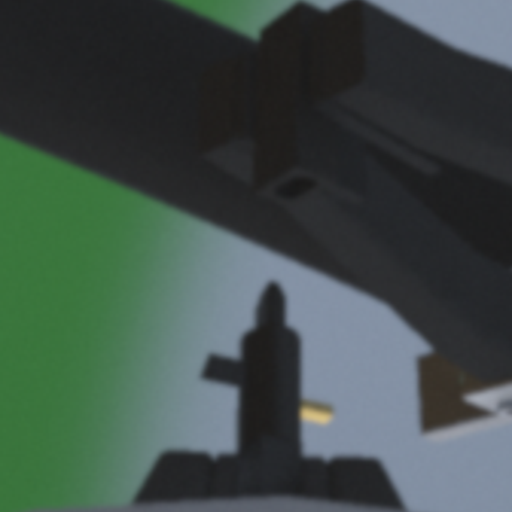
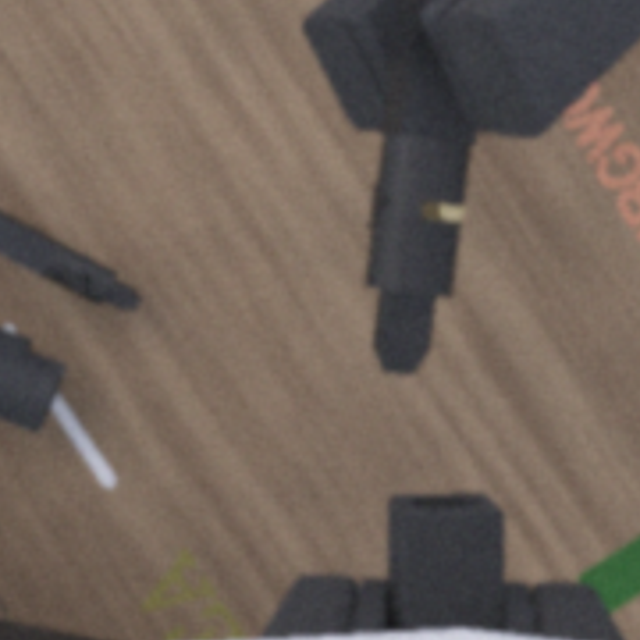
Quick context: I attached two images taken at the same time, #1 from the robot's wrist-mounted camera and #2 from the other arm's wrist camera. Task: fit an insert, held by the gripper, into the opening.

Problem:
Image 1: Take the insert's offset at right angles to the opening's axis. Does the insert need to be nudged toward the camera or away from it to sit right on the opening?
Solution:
Toward it

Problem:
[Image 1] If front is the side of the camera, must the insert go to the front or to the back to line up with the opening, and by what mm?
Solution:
To the front, 4 mm.

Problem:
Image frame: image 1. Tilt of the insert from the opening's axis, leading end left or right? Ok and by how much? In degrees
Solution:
1° left

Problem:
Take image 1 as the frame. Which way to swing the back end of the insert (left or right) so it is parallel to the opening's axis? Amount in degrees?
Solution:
1° left

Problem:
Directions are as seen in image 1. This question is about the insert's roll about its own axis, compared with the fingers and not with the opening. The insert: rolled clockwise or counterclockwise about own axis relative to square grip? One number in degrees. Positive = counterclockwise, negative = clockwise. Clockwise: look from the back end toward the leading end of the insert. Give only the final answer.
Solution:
-23

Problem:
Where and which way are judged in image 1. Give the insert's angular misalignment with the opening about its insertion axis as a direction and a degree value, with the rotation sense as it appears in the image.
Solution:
anticlockwise 12 deg

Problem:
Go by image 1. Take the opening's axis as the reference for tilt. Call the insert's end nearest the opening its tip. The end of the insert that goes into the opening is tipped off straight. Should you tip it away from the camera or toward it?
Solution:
toward

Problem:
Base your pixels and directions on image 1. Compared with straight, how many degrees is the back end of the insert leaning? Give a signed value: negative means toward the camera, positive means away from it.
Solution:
-8°
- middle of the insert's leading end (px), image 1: (270, 287)
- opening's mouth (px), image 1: (295, 188)
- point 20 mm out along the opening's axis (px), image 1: (291, 349)
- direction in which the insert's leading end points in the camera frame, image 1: [0.02, -0.71, 0.70]
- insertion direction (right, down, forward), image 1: [0.04, -0.80, 0.60]
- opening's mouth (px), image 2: (445, 501)
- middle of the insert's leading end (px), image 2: (397, 373)
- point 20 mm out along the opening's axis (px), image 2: (448, 271)
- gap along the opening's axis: 11 mm
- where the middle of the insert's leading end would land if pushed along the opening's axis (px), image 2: (396, 503)
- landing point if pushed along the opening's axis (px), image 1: (273, 201)
